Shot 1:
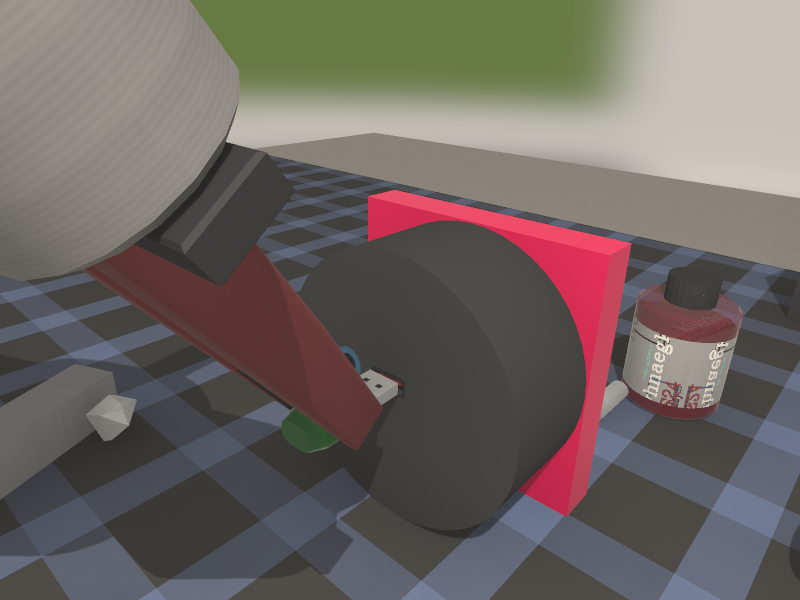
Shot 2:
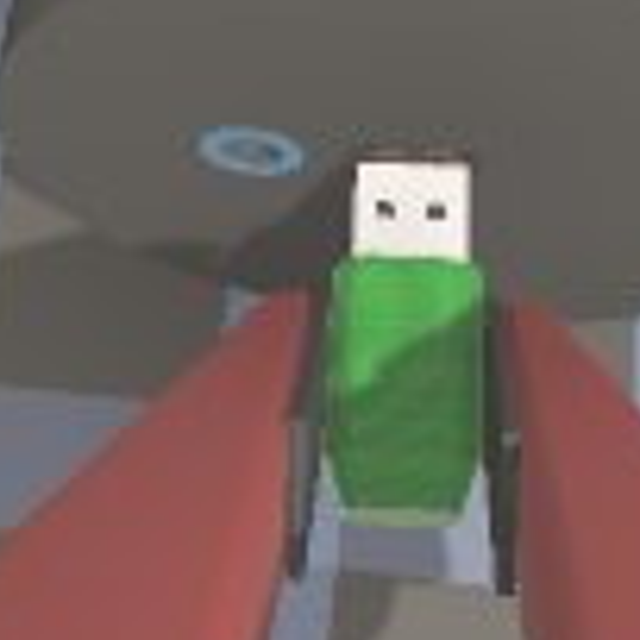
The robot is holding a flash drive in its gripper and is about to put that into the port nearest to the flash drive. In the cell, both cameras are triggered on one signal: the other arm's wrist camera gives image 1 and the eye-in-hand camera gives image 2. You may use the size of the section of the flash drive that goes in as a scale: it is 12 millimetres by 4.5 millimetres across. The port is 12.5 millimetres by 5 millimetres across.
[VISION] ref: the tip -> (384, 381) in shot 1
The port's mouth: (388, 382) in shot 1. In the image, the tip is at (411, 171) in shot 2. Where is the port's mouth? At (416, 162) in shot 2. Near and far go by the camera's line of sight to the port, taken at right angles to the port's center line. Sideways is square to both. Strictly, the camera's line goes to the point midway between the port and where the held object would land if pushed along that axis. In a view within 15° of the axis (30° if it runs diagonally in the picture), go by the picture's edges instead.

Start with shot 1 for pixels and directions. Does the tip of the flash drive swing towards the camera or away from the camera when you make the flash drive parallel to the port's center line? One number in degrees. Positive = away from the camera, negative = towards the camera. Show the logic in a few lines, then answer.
If it were straight, the flash drive would be seen about 52° from end-on
It's seen about 50° from end-on
Its tail end leans 52 - 50 = 2° towards the camera, so its tip points away from the camera
Answer: -2
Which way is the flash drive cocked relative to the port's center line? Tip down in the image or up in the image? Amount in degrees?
2 deg up
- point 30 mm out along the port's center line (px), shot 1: (317, 422)
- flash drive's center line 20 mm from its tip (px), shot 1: (340, 408)
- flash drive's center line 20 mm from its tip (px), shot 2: (406, 346)
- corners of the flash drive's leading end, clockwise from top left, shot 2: (357, 160), (467, 165), (465, 182), (357, 177)
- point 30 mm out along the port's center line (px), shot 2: (395, 428)
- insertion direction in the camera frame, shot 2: [0.12, -0.87, 0.49]
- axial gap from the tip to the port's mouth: 1.5 mm
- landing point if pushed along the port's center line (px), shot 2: (412, 158)
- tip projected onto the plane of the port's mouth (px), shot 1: (387, 379)
